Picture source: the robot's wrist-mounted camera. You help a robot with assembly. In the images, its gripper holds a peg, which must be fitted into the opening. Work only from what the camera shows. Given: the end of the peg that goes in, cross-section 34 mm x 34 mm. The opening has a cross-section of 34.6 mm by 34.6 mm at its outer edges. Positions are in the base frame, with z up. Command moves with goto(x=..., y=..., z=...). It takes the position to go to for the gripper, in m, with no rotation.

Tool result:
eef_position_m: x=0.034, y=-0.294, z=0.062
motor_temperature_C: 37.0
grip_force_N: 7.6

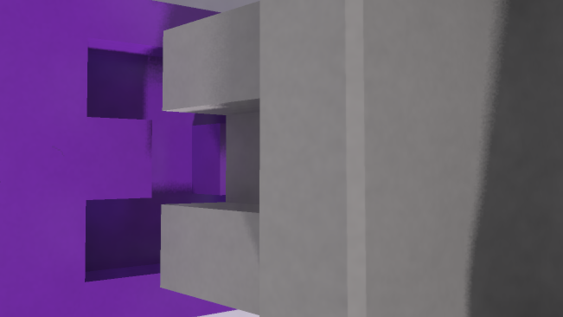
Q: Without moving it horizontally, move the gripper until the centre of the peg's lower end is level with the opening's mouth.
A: goto(x=0.034, y=-0.294, z=0.051)
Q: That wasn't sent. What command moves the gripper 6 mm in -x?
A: goto(x=0.028, y=-0.294, z=0.062)
